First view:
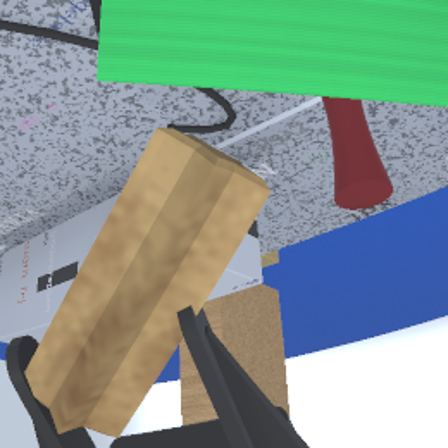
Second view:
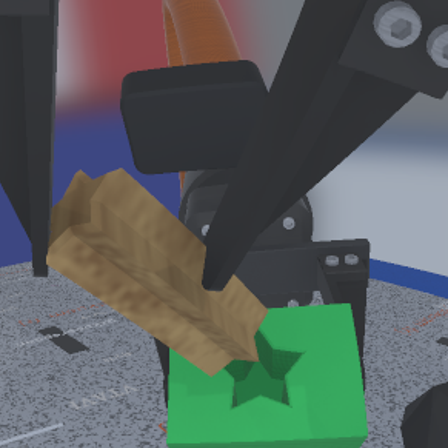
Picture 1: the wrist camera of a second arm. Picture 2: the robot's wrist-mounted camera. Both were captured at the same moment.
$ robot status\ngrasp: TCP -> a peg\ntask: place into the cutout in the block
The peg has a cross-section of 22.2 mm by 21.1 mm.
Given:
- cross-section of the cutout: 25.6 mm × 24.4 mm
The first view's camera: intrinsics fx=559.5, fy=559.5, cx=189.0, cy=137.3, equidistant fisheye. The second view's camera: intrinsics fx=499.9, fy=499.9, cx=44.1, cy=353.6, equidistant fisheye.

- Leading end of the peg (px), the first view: (217, 151)
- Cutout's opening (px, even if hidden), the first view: (254, 88)
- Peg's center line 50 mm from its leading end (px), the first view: (89, 373)
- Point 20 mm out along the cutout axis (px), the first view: (246, 196)
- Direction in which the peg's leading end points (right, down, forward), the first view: [0.49, -0.87, -0.07]
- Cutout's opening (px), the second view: (259, 368)
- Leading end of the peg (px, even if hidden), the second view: (234, 338)
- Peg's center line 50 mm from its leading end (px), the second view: (106, 232)
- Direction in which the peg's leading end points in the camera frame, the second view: [0.74, 0.39, 0.55]
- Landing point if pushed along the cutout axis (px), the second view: (236, 357)
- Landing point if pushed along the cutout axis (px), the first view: (222, 86)
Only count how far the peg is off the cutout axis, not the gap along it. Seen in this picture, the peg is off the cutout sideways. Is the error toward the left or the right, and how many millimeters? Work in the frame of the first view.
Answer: Toward the left, 5.8 mm
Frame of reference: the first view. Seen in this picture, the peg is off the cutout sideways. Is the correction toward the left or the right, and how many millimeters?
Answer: Toward the right, 5.8 mm
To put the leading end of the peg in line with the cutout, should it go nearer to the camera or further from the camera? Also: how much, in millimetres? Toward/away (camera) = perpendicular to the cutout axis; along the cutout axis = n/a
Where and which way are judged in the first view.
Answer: Further, 4.3 mm
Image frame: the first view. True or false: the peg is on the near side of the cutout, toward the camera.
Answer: True
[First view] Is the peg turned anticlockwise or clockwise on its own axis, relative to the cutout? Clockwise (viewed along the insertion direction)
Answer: Anticlockwise
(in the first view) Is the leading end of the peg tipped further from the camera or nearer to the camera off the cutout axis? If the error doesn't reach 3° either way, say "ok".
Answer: Further
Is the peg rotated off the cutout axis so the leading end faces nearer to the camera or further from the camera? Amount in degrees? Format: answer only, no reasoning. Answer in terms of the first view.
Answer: Further, 5°
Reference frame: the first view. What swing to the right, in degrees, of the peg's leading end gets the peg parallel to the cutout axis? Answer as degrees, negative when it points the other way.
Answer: -25
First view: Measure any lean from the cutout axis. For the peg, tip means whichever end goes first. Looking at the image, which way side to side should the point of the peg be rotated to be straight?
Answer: Left
